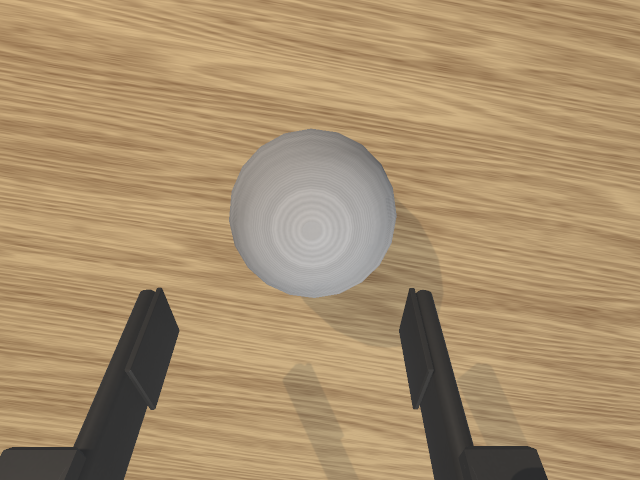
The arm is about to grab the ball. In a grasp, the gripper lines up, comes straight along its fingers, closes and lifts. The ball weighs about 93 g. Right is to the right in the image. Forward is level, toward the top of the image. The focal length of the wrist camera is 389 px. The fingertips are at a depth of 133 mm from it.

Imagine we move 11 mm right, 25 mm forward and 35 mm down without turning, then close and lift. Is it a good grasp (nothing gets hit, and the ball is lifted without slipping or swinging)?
Yes

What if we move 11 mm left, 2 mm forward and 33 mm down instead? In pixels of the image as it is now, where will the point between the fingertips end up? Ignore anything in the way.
[268, 275]

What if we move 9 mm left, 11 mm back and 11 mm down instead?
[266, 324]

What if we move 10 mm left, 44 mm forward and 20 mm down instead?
[263, 175]

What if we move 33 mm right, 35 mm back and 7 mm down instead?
[378, 389]

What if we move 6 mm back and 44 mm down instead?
[295, 283]

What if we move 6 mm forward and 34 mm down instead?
[293, 265]

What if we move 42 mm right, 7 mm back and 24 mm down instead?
[395, 301]

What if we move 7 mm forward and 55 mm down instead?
[296, 250]
